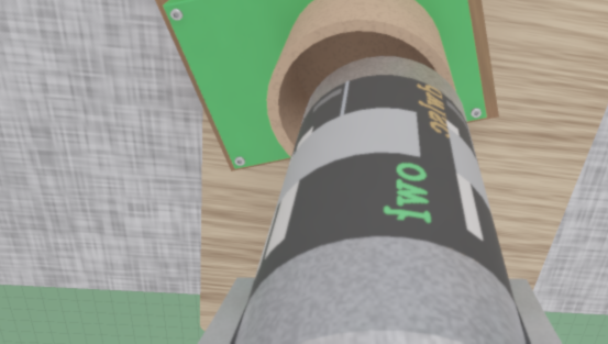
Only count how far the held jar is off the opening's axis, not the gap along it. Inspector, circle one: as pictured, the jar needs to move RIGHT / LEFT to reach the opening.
Left

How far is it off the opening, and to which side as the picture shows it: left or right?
9 mm to the right

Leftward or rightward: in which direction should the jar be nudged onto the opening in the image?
Leftward

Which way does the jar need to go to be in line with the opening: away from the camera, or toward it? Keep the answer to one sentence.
It needs to go toward the camera.

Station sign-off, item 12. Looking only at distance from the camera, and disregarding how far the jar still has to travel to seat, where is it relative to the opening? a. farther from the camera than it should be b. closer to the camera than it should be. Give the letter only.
a
